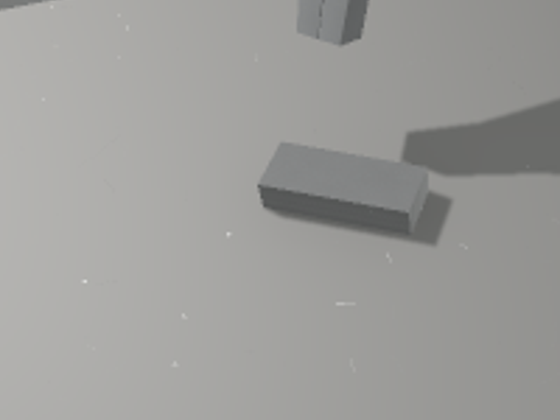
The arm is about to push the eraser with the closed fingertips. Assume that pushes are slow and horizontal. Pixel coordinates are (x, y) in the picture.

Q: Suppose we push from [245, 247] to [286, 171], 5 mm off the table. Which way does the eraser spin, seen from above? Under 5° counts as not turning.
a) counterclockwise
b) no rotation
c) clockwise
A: c
